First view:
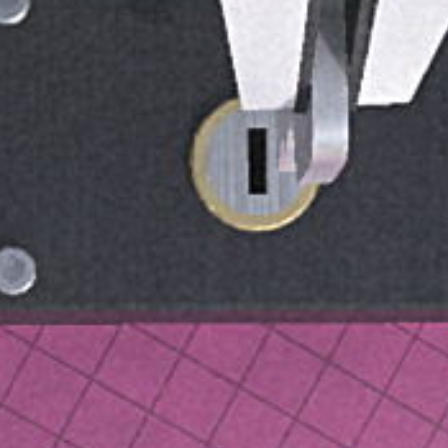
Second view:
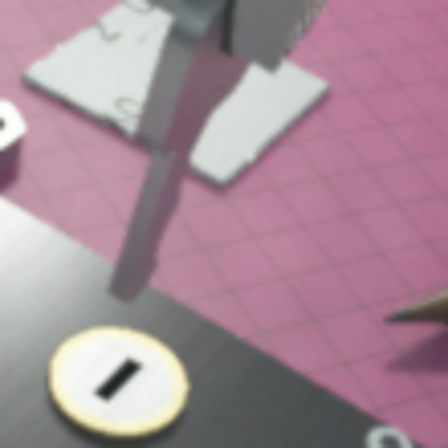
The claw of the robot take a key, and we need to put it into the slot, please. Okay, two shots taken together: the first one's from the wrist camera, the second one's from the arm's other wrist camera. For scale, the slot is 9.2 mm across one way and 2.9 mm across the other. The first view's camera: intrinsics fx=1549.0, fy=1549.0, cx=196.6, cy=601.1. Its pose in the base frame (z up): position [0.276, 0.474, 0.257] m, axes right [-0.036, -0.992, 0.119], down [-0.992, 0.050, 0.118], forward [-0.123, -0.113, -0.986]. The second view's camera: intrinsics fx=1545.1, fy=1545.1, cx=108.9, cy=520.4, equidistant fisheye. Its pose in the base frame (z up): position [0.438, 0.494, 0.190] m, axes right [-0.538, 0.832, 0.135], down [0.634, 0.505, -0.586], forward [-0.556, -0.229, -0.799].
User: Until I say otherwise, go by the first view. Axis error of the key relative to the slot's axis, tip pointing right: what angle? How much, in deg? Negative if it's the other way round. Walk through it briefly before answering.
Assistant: Tip at x=285, y=140
50 mm back along its center line: x=325, y=49
If it were straight, that would be at x=373, y=51
The difference has a component of 47.6 px left
At about 9.96 px/mm, that's 47.6 / 9.96 = 4.8 mm
Its rear end leans asin(4.8 / 50) = 6° that way, so its tip points right
Answer: 6
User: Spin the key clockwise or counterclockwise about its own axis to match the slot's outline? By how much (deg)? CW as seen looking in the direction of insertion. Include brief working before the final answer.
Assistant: Across its tip, its midline runs from x=275, y=141 to x=294, y=140
Matched to the slot, that would run from x=275, y=140 to x=294, y=140
So it's rolled about 2° counterclockwise
Answer: 2° clockwise
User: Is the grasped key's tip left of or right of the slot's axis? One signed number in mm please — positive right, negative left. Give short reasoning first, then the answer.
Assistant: Tip at x=285, y=140, slot at x=257, y=161
Gap along the axis ≈ 15.9 mm
Pushed straight in, it lands at x=265, y=160
Its miss has a component of 7.8 px right
Scale that way ≈ 7.03 px/mm
Offset = 7.8 / 7.03 = 1.1 mm
Answer: 1.1
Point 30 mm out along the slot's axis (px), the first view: x=296, y=121
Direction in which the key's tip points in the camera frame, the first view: [-0.02, -0.12, 0.99]
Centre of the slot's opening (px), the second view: x=118, y=379
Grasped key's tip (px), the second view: x=128, y=293
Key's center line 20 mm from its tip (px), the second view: x=165, y=183
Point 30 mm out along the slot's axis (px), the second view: x=153, y=215
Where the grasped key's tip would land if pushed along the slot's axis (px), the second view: x=111, y=376
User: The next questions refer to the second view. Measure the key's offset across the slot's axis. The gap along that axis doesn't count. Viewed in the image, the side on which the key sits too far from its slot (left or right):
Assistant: Left
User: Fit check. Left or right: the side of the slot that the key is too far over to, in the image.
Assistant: Left
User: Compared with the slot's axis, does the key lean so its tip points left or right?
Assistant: Left
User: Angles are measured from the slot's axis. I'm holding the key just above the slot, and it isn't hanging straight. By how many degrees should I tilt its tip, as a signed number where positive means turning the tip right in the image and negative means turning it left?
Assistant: 5°
